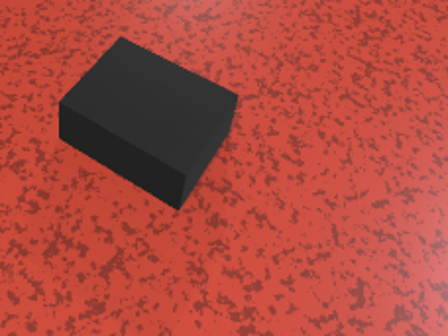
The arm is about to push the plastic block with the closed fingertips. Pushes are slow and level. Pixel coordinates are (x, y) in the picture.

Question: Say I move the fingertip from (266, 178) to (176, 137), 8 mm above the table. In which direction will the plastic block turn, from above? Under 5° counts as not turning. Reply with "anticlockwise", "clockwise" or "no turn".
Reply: no turn

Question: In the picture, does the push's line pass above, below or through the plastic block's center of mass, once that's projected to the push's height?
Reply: Through it

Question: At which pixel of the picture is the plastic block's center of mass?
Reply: (147, 117)

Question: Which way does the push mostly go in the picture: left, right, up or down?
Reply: left
